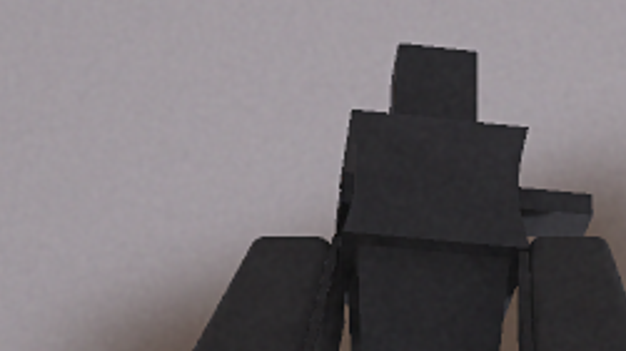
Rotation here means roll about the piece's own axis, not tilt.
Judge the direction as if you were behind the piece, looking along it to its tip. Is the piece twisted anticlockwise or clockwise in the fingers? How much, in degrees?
Clockwise, 10°
